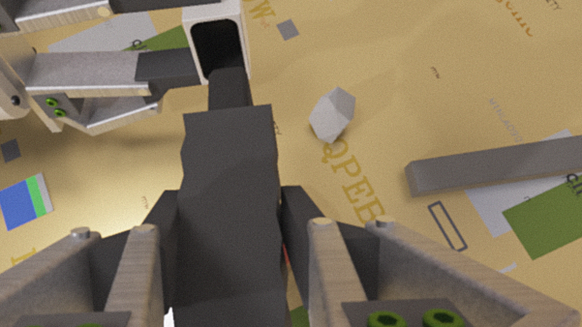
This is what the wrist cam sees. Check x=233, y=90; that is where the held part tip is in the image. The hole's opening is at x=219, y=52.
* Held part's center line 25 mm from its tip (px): x=233, y=143
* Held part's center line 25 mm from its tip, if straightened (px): x=235, y=143
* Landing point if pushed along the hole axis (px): x=231, y=59

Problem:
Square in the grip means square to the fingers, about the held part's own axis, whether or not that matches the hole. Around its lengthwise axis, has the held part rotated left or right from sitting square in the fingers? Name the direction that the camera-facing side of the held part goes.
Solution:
Left

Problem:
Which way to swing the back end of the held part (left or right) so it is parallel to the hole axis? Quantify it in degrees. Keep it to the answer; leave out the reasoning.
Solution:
1 deg right
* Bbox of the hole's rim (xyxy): [189, 18, 246, 81]

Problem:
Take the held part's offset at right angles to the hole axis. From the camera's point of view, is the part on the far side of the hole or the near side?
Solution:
The far side
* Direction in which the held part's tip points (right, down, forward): [-0.02, -0.84, 0.54]

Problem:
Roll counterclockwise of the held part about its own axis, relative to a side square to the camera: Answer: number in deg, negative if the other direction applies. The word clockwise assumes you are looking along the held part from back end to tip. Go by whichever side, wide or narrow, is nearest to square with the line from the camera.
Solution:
9
